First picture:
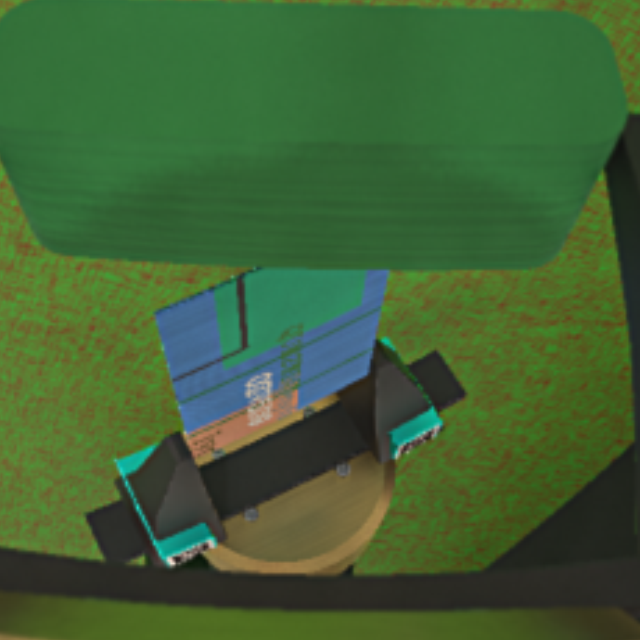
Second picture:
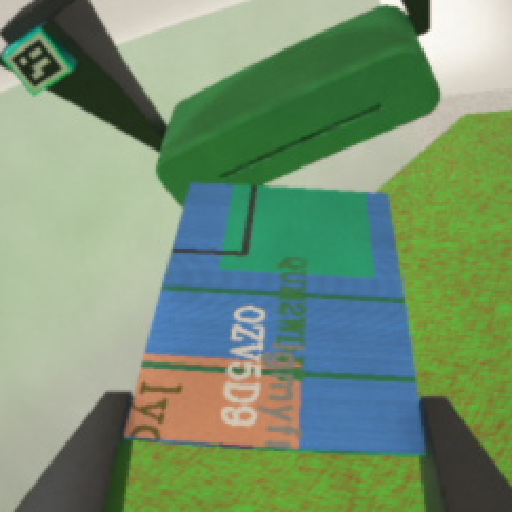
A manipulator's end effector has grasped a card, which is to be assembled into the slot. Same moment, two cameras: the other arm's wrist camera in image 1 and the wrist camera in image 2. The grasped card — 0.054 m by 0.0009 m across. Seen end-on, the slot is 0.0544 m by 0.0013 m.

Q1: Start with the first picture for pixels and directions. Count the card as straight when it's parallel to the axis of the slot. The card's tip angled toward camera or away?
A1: away
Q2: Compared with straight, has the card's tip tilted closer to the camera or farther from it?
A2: Farther from the camera.
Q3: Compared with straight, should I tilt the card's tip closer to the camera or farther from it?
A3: Closer to the camera.
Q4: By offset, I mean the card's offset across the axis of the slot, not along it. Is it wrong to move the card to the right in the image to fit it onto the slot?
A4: No
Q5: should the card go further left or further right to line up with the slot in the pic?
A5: further right
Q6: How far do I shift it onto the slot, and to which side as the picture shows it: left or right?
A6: 3.0 mm to the right
